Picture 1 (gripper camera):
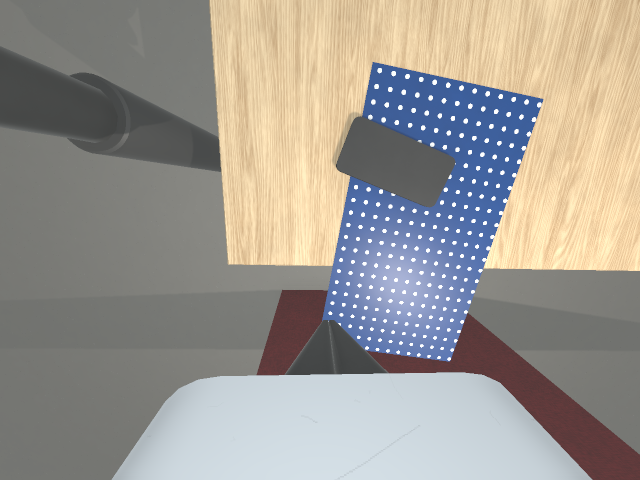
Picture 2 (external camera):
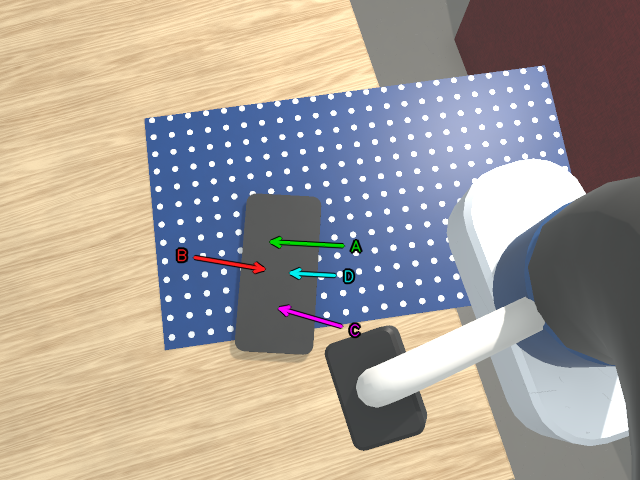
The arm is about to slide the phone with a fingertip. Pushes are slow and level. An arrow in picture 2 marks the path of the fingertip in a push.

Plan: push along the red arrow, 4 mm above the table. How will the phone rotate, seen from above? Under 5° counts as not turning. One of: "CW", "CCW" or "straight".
straight
